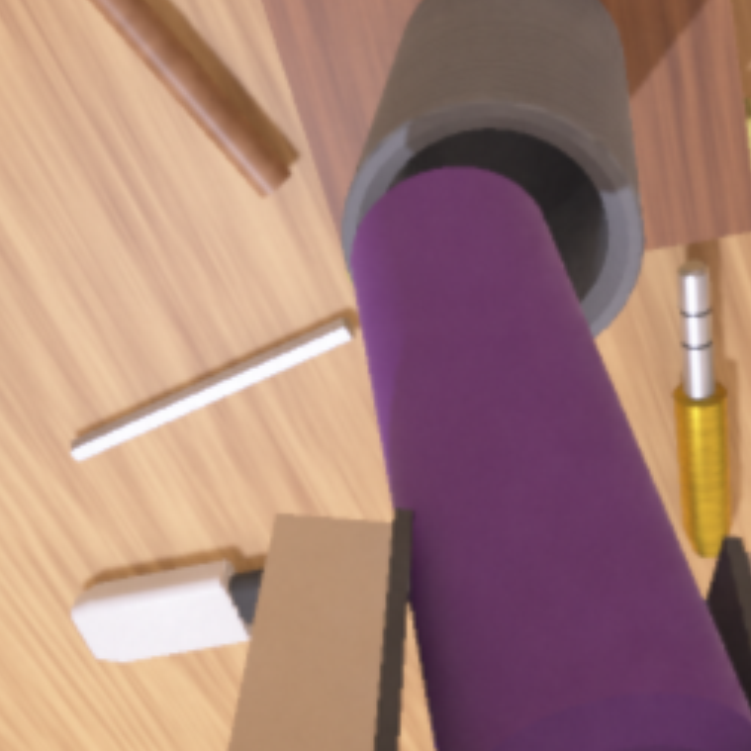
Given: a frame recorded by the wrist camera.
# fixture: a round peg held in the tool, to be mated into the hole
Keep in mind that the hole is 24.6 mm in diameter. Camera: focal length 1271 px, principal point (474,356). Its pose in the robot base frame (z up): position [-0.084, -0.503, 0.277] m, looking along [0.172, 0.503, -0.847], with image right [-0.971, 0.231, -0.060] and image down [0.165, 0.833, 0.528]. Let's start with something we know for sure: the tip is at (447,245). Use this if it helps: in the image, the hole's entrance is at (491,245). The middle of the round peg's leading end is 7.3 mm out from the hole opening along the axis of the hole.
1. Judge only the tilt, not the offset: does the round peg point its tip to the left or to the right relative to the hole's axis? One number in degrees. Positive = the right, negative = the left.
-14
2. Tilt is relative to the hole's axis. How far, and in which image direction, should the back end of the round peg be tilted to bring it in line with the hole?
14° to the left
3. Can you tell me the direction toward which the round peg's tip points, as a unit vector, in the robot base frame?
[0.20, -0.14, -0.97]
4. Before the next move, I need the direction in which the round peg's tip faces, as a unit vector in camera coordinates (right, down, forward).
[-0.17, -0.59, 0.79]
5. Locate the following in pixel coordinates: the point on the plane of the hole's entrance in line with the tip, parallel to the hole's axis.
(453,213)
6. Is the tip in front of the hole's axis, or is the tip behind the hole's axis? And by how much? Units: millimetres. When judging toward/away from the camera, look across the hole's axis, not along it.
3.1 mm in front
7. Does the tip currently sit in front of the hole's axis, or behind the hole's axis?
In front
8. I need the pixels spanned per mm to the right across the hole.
9.5
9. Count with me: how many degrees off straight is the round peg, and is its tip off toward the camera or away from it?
3 degrees, toward the camera.
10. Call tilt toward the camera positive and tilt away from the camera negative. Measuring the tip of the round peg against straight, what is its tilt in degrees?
+3°
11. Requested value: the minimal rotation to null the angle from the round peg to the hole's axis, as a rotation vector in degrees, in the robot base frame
[8, 12, 0]
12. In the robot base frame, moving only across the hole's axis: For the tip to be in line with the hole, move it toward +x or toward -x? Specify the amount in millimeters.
3.1 mm -x
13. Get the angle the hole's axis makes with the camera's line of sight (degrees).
27
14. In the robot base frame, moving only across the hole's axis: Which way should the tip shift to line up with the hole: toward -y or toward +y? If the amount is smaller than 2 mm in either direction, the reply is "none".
+y
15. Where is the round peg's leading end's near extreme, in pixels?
(457,176)
